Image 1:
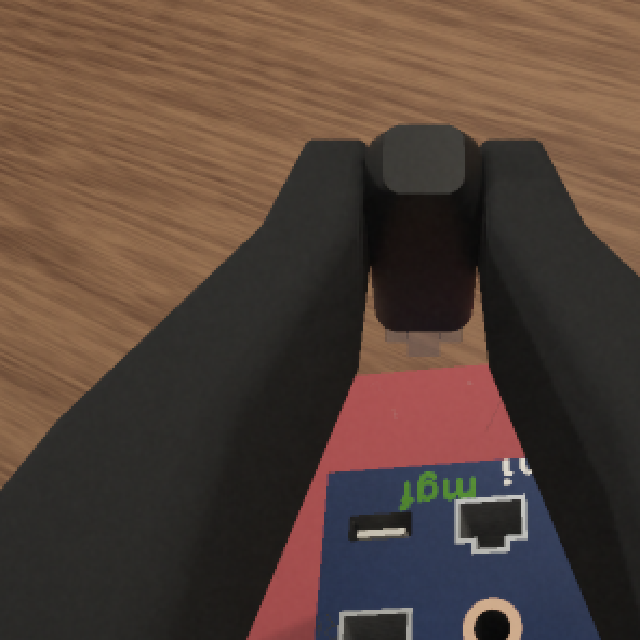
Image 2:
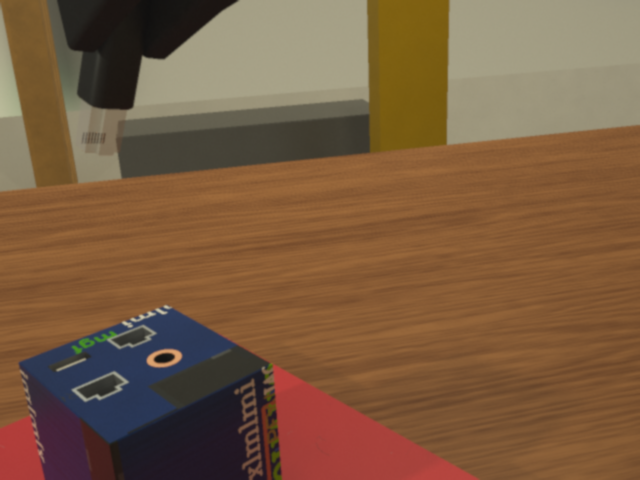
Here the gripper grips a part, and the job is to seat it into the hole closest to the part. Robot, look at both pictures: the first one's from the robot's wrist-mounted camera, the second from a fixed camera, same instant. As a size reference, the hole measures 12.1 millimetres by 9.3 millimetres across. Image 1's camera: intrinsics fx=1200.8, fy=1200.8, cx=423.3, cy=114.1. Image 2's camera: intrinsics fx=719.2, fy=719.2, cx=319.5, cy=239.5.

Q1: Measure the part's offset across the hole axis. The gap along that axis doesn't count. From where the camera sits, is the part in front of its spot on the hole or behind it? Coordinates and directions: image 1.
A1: behind
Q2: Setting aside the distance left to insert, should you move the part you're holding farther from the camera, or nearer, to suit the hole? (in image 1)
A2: Nearer
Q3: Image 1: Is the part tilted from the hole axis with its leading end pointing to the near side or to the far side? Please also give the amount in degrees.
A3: 16.9° to the far side
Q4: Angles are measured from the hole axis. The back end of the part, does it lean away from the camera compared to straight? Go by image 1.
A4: No
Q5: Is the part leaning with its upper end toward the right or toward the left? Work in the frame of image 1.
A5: Its upper end is leaning toward the right.
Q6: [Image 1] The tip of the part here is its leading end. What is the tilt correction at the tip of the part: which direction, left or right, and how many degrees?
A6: Right, 6.7°
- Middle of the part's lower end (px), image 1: [423, 323]
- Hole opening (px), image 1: [490, 519]
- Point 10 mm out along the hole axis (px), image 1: [481, 495]
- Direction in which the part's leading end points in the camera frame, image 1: [0.00, 0.49, 0.87]
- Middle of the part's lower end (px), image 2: [97, 148]
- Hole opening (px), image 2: [131, 336]
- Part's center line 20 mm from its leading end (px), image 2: [107, 85]
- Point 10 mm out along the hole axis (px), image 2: [127, 310]
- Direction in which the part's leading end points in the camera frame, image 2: [-0.27, 0.89, 0.38]
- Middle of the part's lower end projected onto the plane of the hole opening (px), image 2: [127, 333]
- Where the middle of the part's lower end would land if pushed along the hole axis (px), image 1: [490, 503]
